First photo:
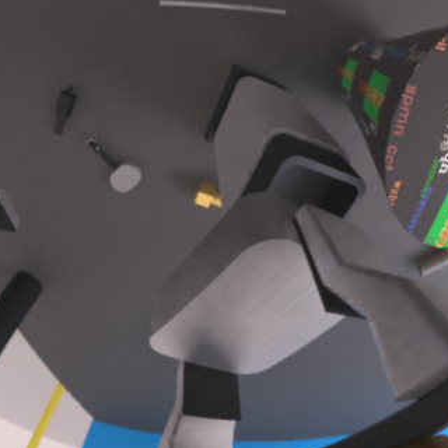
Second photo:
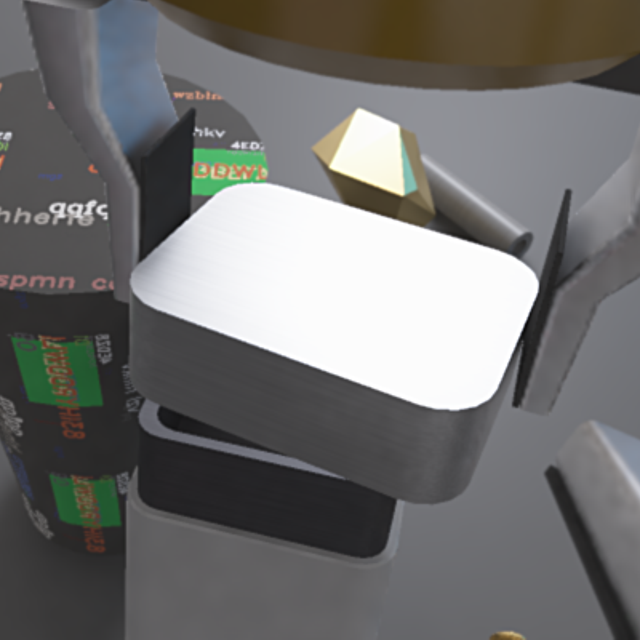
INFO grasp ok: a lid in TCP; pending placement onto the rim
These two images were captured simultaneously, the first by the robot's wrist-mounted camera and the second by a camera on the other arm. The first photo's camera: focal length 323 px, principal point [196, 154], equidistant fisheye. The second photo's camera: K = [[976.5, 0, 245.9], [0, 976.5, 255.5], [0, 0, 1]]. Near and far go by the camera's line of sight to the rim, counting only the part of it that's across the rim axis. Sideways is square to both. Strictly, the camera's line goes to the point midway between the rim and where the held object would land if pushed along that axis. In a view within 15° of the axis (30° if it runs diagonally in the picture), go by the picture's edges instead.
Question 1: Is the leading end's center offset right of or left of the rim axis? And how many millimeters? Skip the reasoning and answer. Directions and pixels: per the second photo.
right, 7 mm
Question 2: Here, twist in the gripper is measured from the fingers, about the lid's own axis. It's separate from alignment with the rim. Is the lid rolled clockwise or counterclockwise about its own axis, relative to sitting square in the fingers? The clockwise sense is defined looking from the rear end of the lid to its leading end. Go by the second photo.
clockwise
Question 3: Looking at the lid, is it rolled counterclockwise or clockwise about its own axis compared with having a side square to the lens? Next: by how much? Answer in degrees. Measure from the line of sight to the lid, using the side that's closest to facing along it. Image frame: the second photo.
clockwise, 17°
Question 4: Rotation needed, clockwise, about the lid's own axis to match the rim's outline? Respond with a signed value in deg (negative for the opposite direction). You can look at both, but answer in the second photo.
-12
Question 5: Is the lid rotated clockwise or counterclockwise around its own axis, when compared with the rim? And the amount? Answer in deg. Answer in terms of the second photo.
clockwise, 12°
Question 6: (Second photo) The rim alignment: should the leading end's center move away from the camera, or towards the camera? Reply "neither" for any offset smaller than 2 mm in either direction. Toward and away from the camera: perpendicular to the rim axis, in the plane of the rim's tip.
away
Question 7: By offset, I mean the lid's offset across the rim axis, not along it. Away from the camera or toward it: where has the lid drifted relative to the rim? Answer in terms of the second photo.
Toward it
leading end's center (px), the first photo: [250, 277]
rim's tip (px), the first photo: [299, 223]
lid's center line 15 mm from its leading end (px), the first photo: [256, 314]
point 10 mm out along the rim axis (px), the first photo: [305, 240]
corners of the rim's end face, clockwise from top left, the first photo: [288, 151], [371, 183], [304, 276], [226, 258]
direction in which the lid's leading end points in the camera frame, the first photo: [0.00, -0.44, 0.90]
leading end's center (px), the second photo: [324, 369]
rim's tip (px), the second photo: [283, 394]
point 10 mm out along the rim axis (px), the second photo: [288, 357]
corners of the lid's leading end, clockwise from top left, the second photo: [231, 258], [522, 354], [453, 523], [108, 386]
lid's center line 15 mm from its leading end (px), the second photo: [335, 299]
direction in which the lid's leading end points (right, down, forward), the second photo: [-0.07, 0.84, 0.54]
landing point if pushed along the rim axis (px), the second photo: [308, 475]
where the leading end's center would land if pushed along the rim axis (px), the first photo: [242, 228]
